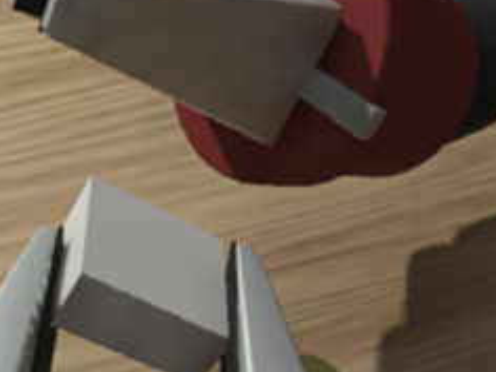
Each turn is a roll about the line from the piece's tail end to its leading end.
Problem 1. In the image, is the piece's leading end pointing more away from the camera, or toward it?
away
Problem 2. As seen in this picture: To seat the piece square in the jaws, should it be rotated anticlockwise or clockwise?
anticlockwise
